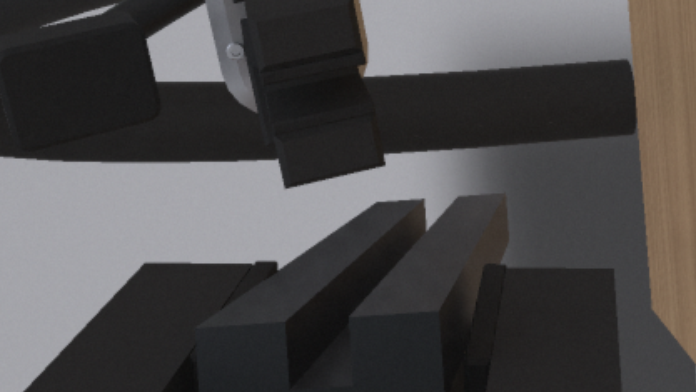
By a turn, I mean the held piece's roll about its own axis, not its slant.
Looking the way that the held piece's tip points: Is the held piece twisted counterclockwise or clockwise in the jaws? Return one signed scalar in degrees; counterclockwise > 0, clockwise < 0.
4.8
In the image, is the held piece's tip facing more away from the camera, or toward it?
away
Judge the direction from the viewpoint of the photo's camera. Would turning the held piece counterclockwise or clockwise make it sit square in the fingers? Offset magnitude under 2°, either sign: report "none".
clockwise
